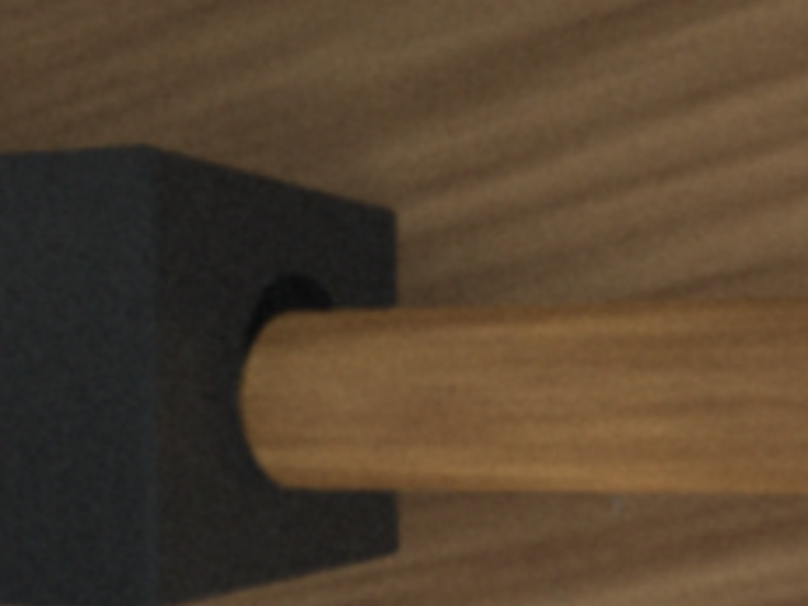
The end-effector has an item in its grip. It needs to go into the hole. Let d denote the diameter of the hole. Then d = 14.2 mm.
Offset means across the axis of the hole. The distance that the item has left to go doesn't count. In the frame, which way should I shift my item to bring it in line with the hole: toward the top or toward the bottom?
top
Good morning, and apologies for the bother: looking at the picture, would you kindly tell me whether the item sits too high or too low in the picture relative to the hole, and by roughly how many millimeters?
Too low, by 2.6 mm
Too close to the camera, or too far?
Too close.
